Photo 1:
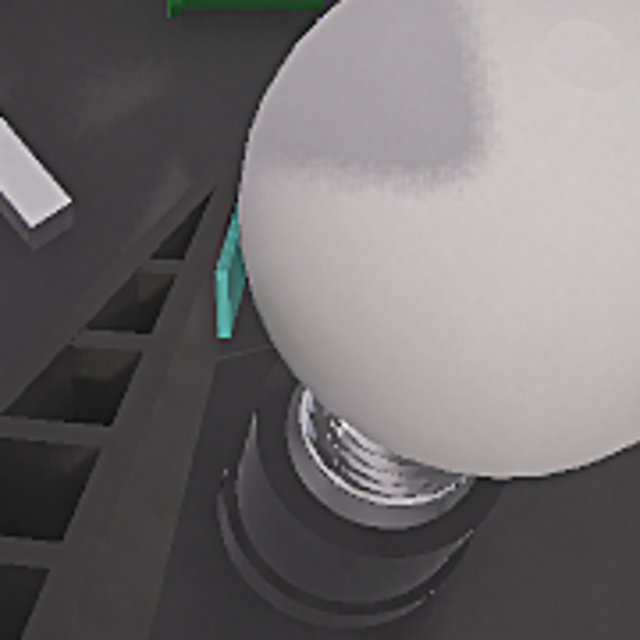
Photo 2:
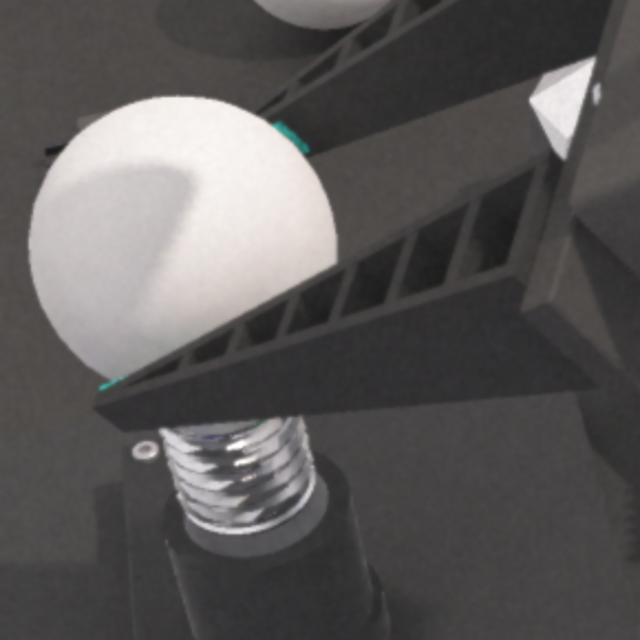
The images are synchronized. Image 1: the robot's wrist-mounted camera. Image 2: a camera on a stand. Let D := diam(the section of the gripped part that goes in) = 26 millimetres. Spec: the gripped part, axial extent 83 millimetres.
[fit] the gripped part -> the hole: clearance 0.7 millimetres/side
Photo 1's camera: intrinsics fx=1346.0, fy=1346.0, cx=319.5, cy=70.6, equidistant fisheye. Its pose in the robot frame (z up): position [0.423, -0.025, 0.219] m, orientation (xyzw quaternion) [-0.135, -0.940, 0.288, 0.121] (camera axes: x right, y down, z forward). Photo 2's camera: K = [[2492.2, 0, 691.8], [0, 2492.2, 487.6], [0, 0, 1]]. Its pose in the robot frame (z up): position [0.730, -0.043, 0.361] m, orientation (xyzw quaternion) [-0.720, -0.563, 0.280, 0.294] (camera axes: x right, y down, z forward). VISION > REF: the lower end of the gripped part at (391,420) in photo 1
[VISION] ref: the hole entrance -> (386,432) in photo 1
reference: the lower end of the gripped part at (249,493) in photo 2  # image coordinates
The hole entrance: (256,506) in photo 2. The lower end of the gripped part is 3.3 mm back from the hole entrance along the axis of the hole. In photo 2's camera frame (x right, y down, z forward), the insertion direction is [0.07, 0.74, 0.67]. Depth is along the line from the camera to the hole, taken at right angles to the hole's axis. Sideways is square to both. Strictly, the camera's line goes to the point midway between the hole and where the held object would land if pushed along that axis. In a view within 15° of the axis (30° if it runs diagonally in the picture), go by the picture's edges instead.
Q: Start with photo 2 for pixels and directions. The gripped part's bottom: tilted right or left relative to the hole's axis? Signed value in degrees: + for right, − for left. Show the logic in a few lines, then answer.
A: Bottom at (249,493)
50 mm back along its center line: (193,282)
If it were straight, that would be at (194,282)
The difference has a component of 1.2 px left
At about 5.82 px/mm, that's 1.2 / 5.82 = 0.2 mm
Its tail end leans asin(0.2 / 50) = 0° that way
Answer: 0
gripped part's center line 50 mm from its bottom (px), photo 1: (486,245)
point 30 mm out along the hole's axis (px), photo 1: (435,344)
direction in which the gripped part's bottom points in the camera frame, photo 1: [-0.15, 0.58, 0.80]
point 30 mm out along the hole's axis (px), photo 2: (224,384)
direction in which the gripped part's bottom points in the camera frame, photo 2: [0.08, 0.74, 0.67]
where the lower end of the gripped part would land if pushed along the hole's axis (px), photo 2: (253,506)
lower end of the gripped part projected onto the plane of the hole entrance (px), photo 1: (386,428)
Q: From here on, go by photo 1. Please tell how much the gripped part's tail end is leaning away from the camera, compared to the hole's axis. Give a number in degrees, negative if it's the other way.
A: 0
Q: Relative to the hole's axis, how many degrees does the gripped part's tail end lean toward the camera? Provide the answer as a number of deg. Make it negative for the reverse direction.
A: 0
